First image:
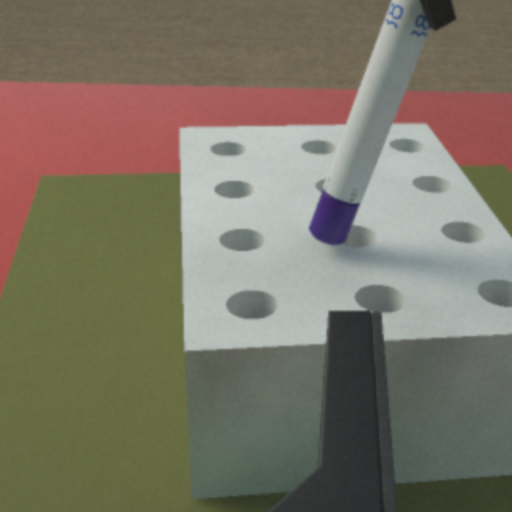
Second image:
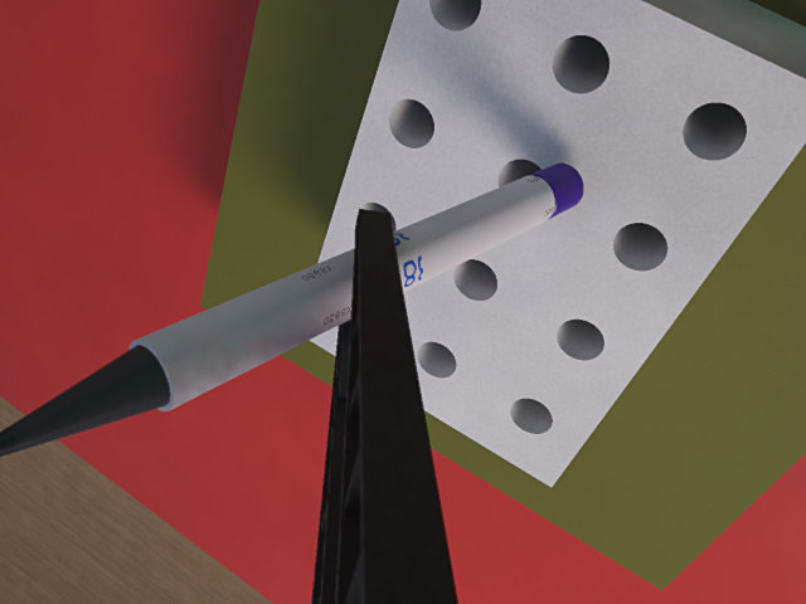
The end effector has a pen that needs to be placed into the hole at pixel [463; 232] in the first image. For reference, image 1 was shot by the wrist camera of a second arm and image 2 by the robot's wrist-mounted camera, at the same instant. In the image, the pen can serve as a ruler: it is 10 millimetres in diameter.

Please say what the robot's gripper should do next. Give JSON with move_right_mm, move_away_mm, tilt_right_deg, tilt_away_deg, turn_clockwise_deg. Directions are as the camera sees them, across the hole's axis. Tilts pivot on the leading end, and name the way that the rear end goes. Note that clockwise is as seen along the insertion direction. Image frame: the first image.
{"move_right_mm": 34.6, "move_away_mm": 17.4, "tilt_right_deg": -15, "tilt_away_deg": -7, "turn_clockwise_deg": 0}
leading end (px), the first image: [326, 237]
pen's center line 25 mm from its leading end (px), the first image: [360, 145]
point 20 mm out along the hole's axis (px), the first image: [475, 162]
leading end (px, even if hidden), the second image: [565, 184]
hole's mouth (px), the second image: [411, 124]
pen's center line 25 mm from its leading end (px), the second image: [497, 216]
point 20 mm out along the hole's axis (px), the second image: [371, 152]
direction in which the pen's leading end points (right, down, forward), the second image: [0.66, -0.34, 0.66]
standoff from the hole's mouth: 3.4 mm
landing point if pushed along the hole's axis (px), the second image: [569, 179]
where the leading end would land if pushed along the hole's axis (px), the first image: [325, 249]
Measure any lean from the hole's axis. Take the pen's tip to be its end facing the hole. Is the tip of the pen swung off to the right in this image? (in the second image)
Yes.
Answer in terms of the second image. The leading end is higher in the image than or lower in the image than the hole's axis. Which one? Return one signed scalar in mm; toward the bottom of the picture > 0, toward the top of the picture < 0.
+6.8
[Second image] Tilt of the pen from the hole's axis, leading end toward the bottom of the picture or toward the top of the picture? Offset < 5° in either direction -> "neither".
neither
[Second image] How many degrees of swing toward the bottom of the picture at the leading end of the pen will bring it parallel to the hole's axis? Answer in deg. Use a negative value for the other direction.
-3.5
